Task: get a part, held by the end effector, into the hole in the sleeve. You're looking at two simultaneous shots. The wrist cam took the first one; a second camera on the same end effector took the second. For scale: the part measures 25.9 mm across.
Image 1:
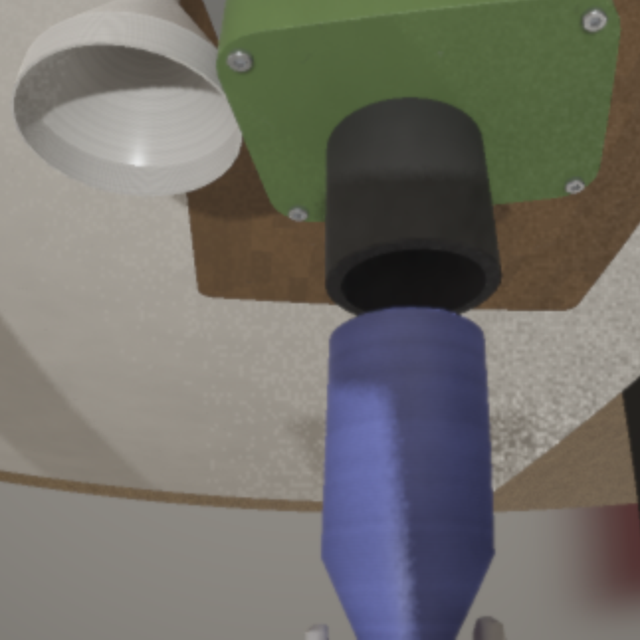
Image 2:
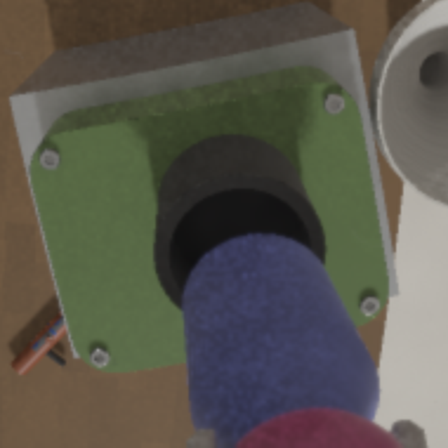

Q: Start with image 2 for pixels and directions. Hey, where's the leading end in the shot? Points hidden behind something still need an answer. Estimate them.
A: (257, 301)

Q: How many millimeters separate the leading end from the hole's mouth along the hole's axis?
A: 12.4 mm

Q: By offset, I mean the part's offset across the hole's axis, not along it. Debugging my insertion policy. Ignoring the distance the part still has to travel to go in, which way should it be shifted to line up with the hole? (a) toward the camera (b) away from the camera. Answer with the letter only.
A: a

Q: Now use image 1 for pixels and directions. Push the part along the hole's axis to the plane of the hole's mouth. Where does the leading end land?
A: (403, 274)

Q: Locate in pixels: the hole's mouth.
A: (413, 286)

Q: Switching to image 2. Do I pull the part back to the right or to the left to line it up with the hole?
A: left

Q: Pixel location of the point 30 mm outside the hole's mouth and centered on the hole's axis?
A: (253, 323)

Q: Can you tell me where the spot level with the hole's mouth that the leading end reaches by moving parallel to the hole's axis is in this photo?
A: (252, 275)

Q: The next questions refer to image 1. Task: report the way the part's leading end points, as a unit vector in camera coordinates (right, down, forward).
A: [0.04, -0.80, 0.59]

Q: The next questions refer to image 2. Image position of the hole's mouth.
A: (240, 254)

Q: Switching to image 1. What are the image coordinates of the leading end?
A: (406, 339)

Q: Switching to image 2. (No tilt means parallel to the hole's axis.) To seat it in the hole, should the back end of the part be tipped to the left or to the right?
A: left

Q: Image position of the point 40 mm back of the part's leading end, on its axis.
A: (289, 414)

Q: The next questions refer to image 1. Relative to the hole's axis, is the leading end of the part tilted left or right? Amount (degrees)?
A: right, 1 degree
